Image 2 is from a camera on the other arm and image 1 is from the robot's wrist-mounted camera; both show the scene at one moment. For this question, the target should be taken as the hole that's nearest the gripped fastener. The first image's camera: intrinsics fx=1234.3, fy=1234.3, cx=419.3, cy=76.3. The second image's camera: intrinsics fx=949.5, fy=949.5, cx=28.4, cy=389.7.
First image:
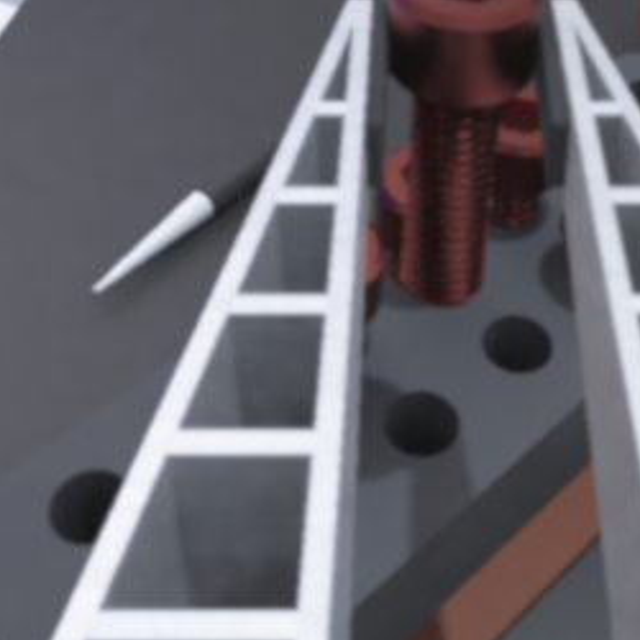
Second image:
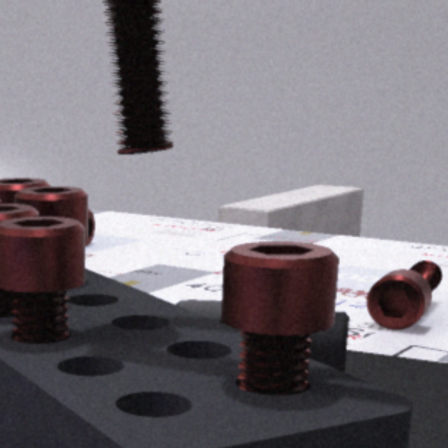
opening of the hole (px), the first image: (421, 423)
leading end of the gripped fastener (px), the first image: (442, 280)
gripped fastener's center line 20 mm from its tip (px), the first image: (451, 171)
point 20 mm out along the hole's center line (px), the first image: (430, 347)
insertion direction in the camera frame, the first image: [-0.06, 0.76, 0.65]
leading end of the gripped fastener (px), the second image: (145, 151)
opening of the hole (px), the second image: (140, 322)
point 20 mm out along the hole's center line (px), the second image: (141, 229)
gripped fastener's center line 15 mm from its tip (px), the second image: (138, 74)
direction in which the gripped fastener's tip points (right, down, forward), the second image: [0.13, 0.95, 0.29]
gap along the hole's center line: 35.9 mm
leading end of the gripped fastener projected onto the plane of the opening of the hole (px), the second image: (142, 321)
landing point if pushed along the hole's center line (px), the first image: (425, 425)
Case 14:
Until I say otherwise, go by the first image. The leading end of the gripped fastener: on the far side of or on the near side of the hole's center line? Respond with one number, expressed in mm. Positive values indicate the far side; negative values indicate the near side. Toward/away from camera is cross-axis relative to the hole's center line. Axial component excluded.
-0.3
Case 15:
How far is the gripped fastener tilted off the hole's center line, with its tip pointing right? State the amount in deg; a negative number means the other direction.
1
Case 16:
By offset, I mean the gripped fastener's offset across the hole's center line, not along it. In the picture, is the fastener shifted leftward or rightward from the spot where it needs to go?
It's shifted rightward.
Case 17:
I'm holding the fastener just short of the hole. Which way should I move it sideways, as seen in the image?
Left.
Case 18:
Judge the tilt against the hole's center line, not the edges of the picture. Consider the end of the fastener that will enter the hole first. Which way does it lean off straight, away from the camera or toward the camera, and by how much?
Toward the camera, 6°
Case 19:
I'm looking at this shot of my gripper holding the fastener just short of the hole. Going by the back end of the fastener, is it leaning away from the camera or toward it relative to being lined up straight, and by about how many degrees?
Away from the camera, 6°
